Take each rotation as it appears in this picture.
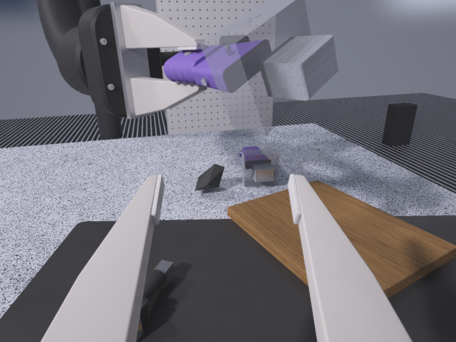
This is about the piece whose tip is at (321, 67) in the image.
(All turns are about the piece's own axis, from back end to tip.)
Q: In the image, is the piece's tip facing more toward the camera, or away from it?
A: toward
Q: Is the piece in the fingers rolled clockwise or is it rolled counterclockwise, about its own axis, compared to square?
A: counterclockwise
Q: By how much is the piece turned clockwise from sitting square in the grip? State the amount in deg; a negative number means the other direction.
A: -24
